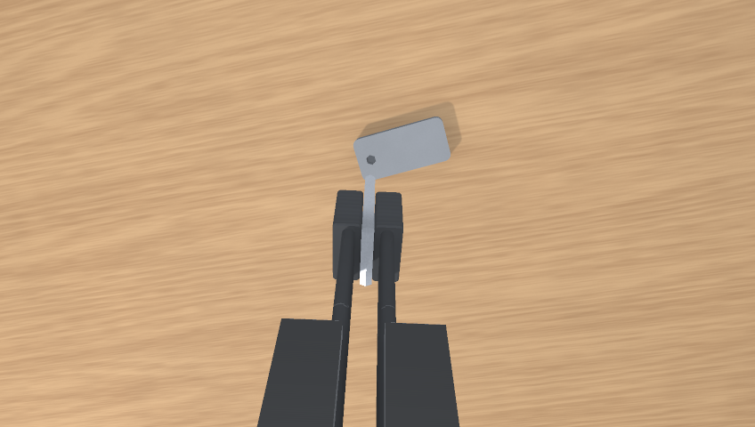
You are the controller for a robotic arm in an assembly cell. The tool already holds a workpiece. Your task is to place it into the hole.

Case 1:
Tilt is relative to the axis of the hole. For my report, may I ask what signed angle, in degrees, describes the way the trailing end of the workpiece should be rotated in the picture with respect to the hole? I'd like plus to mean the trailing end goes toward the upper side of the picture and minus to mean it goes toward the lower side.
+9°
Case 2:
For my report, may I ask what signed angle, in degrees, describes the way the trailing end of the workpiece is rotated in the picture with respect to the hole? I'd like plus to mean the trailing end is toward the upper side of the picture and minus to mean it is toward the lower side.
-9°
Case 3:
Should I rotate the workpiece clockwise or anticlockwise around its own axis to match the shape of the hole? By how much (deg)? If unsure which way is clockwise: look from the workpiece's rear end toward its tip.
Hard to tell from this view: somewhere between 12° anticlockwise and 41° anticlockwise. A closer look or another angle would help.
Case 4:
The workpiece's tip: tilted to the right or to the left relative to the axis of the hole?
Left
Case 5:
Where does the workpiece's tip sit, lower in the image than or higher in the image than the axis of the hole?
Higher
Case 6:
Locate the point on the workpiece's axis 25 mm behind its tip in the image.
[369, 204]
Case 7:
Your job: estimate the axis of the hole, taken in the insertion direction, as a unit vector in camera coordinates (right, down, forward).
[0.09, -0.29, 0.95]
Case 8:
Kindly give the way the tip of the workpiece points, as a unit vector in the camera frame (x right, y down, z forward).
[0.00, -0.43, 0.90]
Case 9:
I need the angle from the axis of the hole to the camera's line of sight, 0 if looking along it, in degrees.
12
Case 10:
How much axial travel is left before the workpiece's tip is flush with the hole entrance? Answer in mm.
Hard to tell from nearly end-on: about 61 to 91 mm. A look from the side would settle it.
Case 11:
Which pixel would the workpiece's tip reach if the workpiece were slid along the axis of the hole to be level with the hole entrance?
[386, 148]
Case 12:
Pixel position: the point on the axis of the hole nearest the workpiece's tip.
[350, 195]
